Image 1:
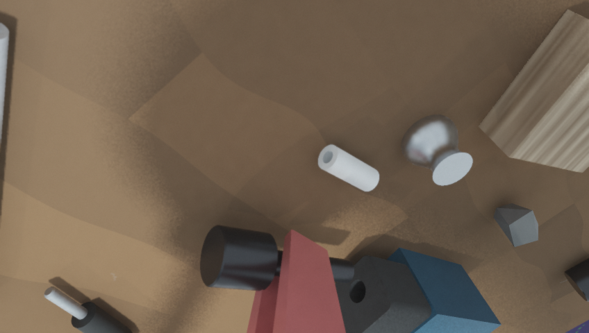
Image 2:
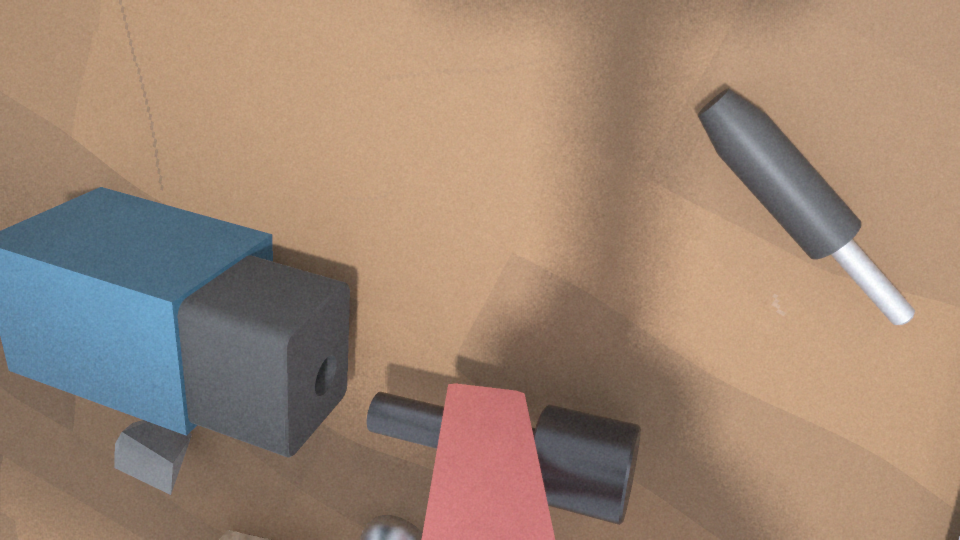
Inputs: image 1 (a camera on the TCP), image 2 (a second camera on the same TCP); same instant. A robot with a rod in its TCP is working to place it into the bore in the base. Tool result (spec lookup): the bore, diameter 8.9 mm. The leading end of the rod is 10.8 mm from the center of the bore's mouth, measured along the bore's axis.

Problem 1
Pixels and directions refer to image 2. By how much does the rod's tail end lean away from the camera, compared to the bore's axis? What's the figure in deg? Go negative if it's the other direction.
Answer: -4
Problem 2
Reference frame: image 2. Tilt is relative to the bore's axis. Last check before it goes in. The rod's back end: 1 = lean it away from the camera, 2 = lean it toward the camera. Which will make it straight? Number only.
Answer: 1
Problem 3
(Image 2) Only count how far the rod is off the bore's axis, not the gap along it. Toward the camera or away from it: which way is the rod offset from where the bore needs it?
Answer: Away
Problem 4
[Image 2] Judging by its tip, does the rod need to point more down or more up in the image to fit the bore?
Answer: up
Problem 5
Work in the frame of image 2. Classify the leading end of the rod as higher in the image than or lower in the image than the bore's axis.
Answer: lower
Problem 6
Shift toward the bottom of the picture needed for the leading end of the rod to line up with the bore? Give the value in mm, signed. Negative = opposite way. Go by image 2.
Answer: -3.8
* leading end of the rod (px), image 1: [346, 271]
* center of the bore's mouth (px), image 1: [357, 291]
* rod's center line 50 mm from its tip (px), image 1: [223, 256]
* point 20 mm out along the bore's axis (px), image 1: [318, 284]
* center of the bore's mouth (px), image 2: [326, 375]
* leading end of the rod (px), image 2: [376, 411]
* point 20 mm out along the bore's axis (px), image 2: [413, 404]
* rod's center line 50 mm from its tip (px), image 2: [610, 469]
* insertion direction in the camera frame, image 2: [-0.94, -0.25, 0.24]
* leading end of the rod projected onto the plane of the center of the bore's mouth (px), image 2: [330, 396]
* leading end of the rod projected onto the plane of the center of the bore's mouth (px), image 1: [366, 275]
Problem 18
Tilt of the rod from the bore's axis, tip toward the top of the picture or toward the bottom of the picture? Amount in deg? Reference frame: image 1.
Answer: up, 4°
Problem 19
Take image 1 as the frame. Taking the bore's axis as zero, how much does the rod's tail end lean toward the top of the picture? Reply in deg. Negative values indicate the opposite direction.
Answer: -4
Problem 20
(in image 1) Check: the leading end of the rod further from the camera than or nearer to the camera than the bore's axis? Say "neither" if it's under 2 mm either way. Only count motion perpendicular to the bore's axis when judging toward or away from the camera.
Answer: nearer
